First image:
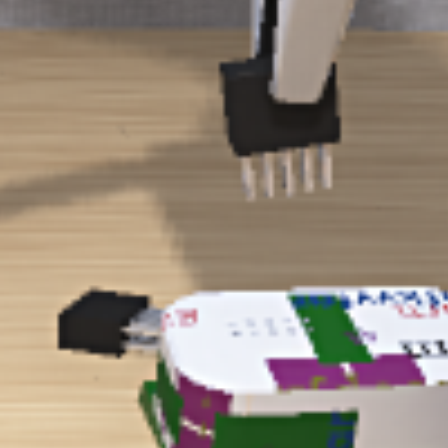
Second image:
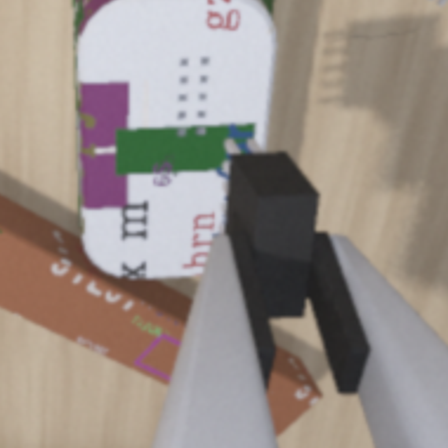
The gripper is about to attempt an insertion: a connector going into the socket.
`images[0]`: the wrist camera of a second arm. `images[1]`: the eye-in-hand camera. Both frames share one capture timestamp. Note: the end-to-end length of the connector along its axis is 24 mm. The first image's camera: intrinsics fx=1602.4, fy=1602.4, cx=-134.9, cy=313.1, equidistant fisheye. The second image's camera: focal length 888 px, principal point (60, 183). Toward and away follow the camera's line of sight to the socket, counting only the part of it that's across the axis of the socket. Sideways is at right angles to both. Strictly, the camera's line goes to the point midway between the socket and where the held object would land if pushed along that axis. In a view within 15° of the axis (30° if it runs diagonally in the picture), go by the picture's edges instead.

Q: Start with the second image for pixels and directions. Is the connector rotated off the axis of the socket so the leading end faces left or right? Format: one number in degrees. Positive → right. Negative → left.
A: -6.1
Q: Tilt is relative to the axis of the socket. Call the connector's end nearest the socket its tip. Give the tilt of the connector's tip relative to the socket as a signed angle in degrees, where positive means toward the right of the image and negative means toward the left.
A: -6.1°
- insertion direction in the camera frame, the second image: [-0.02, -0.56, 0.83]
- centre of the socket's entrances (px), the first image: (271, 326)
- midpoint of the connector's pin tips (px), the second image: (236, 184)
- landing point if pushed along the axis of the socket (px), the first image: (274, 318)
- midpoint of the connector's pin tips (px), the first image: (288, 189)
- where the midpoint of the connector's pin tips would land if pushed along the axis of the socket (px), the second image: (208, 103)
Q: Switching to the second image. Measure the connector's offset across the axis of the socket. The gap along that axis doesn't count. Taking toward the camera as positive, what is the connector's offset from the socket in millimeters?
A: -2.2 mm
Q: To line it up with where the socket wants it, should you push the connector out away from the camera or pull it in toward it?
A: Pull in
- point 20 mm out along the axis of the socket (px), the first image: (281, 226)
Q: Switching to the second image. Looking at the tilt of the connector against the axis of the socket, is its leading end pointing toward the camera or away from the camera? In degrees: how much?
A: 7.3 deg away
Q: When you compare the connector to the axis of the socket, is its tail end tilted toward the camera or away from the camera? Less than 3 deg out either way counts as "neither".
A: toward
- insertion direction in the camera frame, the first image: [0.03, 0.87, 0.49]
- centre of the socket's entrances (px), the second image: (193, 98)
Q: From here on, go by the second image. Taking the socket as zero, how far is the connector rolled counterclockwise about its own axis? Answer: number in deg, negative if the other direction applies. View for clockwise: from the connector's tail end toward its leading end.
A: -2.0
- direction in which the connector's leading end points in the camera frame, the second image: [-0.08, -0.42, 0.90]
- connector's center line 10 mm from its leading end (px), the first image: (283, 136)
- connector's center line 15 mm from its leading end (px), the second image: (264, 229)
